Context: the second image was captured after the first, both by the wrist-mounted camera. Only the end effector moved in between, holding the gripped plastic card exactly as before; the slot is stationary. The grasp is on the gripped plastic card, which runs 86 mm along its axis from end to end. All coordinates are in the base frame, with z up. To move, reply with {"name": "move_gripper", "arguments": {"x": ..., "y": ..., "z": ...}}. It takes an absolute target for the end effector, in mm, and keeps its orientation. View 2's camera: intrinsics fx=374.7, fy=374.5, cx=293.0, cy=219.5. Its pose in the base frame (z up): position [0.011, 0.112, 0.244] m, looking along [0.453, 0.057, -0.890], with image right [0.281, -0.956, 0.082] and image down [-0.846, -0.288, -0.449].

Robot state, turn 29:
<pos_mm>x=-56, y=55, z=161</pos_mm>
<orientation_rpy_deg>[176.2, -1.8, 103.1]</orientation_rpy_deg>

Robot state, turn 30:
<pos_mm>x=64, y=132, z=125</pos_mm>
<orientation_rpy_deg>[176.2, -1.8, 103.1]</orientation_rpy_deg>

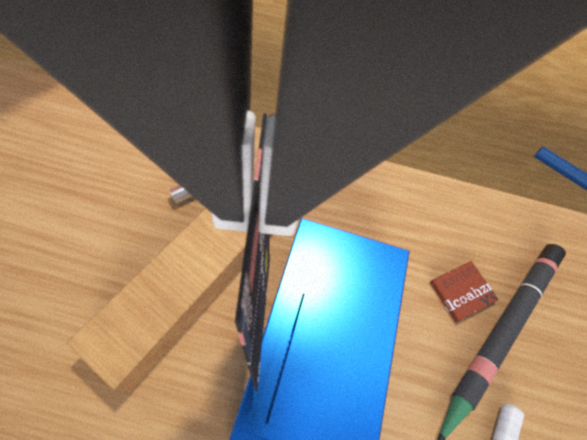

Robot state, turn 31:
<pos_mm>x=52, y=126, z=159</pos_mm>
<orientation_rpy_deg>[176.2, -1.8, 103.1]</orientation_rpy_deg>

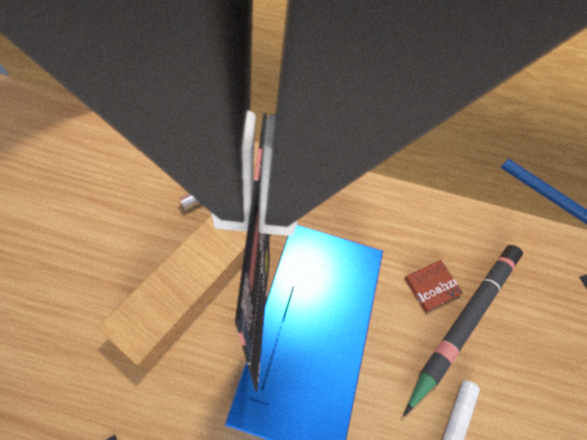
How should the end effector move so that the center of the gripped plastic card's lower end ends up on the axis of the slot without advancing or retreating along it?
{"name": "move_gripper", "arguments": {"x": 56, "y": 118, "z": 159}}
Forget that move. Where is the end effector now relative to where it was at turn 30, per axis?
x=-12, y=-6, z=34
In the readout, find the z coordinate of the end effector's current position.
159 mm
